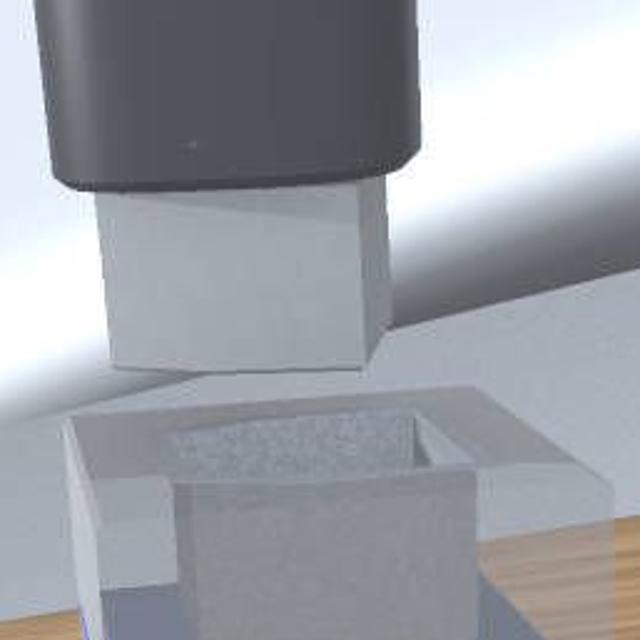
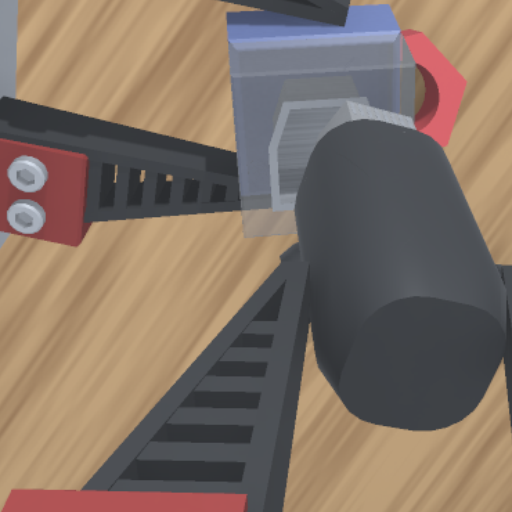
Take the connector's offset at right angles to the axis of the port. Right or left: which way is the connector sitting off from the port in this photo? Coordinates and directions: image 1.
left
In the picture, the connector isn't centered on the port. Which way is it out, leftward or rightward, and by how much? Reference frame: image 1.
Leftward, 2.9 mm
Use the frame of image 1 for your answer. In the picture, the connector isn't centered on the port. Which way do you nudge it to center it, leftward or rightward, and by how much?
Rightward, 2.9 mm
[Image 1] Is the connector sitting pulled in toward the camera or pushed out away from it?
Pushed out away from the camera, 3.8 mm.
